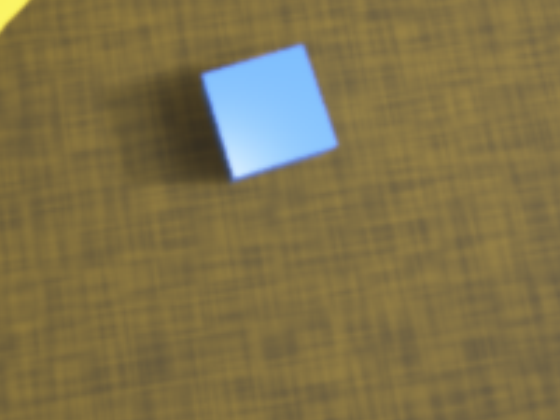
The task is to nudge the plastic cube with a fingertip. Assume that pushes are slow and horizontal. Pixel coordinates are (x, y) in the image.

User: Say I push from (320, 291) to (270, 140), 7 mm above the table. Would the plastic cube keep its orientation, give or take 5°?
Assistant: Yes
